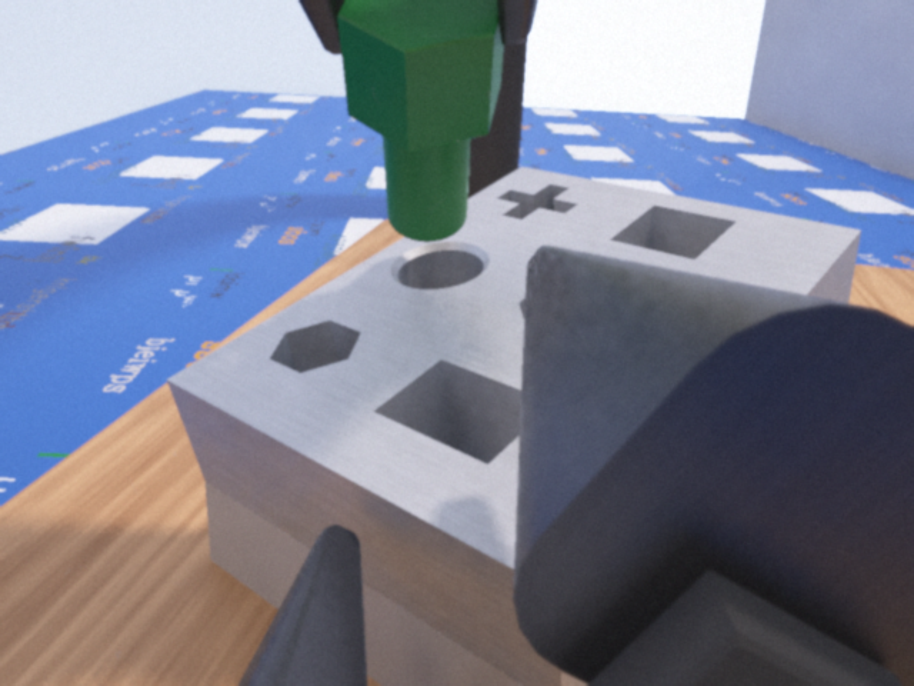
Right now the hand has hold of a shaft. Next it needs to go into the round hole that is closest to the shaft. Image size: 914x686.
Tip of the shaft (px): x=427, y=212
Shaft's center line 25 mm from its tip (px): x=426, y=138
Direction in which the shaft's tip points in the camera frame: [-0.02, 0.59, 0.80]
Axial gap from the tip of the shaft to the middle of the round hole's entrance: 14.7 mm
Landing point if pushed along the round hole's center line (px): x=434, y=261
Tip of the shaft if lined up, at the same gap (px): x=432, y=215
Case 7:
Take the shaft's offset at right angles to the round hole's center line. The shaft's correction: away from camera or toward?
Toward the camera.
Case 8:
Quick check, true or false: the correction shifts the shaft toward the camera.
True
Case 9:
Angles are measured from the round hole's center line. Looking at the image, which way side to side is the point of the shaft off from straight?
Left
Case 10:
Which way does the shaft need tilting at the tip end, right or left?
Right
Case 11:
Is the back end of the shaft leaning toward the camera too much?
Yes
